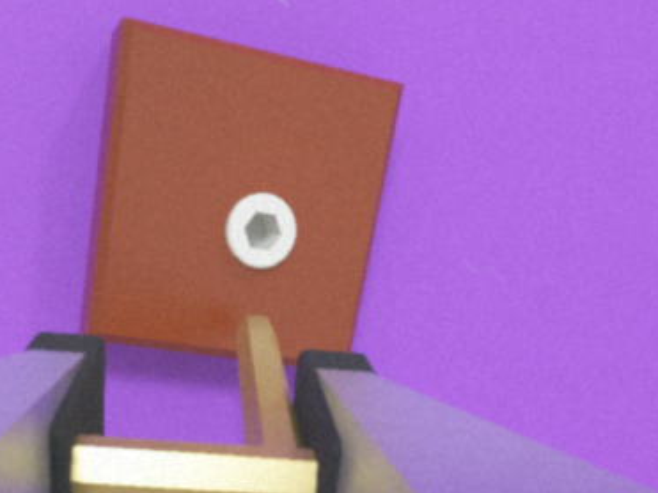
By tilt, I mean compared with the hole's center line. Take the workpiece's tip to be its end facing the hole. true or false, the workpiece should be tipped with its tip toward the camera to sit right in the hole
true
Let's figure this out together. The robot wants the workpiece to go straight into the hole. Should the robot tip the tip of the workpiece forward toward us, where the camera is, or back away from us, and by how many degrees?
Forward toward us, 13.0 degrees.
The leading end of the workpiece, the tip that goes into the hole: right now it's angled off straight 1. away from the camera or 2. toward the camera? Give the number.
1
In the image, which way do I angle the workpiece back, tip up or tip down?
Tip down
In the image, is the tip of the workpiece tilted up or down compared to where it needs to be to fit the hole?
up
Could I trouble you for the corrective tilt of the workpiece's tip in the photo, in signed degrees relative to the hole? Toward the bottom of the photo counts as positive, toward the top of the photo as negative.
+10.3°
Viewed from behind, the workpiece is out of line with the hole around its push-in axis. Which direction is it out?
Counterclockwise
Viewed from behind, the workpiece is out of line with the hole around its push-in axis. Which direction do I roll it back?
Clockwise
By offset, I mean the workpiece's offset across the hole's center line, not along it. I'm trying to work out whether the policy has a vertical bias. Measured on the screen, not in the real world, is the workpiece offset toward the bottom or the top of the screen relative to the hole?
Bottom
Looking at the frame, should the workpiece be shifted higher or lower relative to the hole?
Higher
